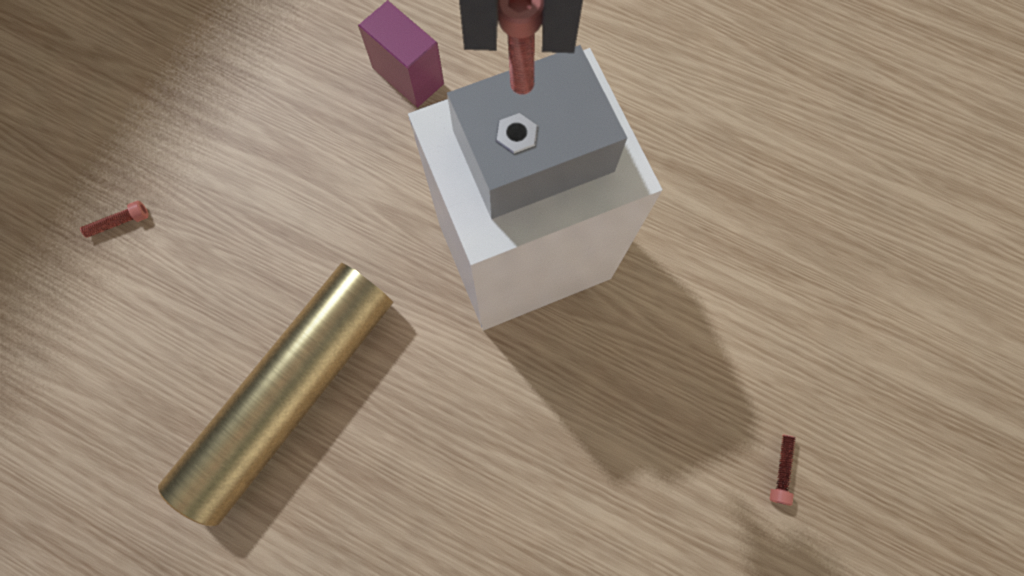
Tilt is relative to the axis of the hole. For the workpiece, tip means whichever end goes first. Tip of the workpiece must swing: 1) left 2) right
1
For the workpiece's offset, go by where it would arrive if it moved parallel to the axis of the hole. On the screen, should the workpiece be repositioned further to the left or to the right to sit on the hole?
It should be repositioned further to the left.
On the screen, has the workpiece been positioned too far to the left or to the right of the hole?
It has been positioned too far to the right.
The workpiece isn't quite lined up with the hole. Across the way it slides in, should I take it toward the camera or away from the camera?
away
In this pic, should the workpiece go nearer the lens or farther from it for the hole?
Farther
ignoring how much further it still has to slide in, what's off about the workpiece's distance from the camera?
it's too close
